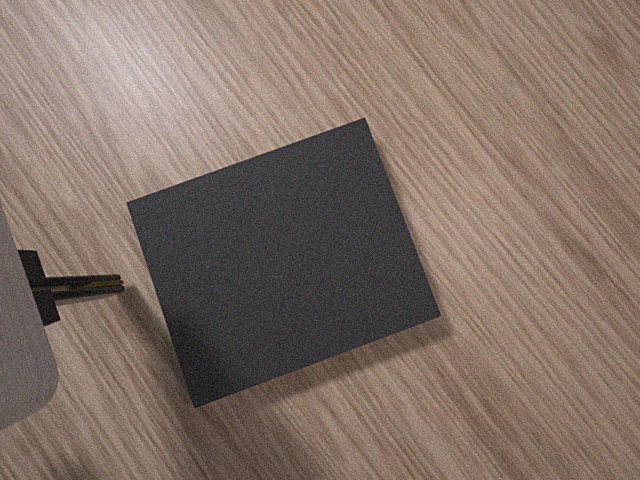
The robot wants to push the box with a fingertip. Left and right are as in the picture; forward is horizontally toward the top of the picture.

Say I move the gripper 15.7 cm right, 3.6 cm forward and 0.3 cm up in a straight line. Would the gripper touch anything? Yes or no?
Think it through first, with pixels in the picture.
Path of the gripper's tip: (112, 286) to (348, 231)
Height above the table: 0.9 cm to 1.2 cm
After 2.4 cm, a finger hits the box at (159, 279).
Answer: Yes
